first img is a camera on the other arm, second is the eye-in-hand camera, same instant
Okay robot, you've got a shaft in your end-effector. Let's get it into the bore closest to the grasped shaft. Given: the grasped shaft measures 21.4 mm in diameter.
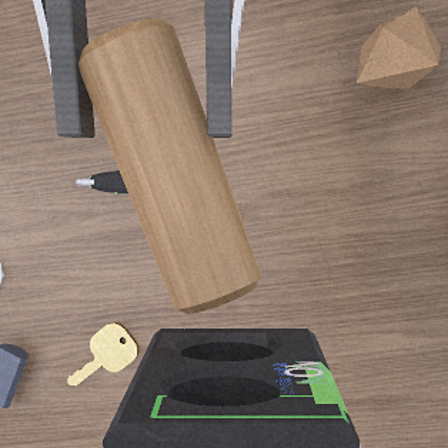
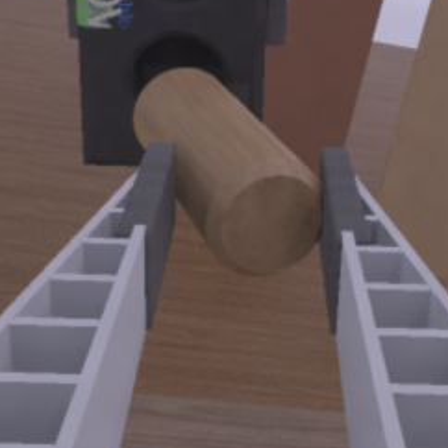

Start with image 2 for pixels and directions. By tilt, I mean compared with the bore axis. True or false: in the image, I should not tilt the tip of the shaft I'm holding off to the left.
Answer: True
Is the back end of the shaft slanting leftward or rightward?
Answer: It slants rightward.
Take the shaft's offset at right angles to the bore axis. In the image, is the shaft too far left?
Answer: No
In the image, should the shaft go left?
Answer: Yes
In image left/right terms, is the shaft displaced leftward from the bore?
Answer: No
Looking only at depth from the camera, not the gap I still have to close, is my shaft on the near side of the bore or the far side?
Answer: It's on the far side.
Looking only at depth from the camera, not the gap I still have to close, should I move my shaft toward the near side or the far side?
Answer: Toward the near side.
